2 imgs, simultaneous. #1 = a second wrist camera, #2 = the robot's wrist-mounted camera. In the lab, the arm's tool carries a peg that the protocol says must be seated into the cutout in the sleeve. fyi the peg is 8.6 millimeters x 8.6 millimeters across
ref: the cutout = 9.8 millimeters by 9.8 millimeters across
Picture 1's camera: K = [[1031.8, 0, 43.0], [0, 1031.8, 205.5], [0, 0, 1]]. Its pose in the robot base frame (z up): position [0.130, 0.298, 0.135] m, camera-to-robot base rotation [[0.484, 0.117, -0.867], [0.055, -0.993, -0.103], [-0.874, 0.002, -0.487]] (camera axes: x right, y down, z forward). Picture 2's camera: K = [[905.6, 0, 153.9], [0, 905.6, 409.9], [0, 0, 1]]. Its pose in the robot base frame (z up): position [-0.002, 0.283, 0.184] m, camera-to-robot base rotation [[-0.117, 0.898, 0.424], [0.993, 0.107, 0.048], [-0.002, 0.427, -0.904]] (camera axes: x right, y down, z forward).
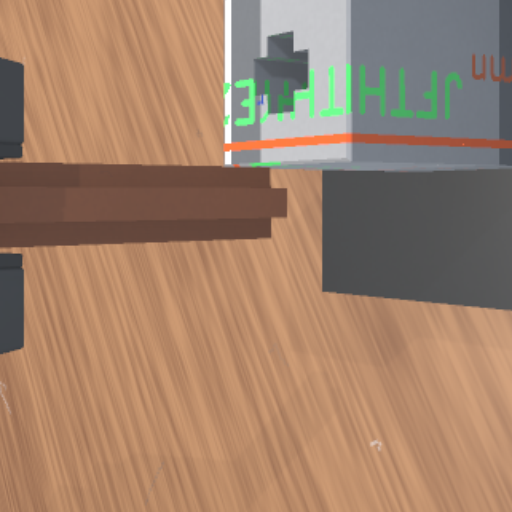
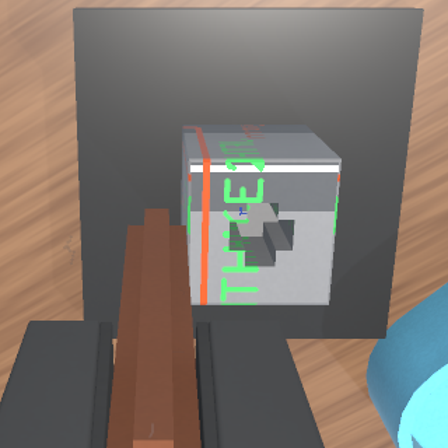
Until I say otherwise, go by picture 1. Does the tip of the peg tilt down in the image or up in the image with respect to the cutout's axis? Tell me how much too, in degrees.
0 degrees
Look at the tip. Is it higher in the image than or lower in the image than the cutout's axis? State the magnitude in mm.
lower, 16.0 mm
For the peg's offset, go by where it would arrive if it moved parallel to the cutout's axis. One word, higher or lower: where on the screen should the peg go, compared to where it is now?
higher
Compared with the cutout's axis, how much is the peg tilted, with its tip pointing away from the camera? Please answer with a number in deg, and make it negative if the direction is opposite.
+5
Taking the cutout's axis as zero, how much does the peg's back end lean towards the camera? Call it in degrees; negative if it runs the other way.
+5
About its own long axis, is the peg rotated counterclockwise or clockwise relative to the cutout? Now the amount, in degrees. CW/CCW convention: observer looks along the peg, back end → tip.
0 degrees
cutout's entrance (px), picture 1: x=280, y=73
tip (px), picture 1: x=260, y=202
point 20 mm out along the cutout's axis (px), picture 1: x=147, y=62
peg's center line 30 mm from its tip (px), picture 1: x=61, y=204
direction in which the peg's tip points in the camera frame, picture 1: [0.82, -0.01, 0.57]
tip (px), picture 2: x=156, y=236
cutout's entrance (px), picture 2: x=261, y=235
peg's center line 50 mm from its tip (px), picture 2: x=154, y=404
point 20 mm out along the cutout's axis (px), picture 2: x=277, y=272
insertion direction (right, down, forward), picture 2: [0.00, -0.43, 0.90]
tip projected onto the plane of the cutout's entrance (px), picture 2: x=156, y=231
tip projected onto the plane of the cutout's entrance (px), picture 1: x=277, y=202
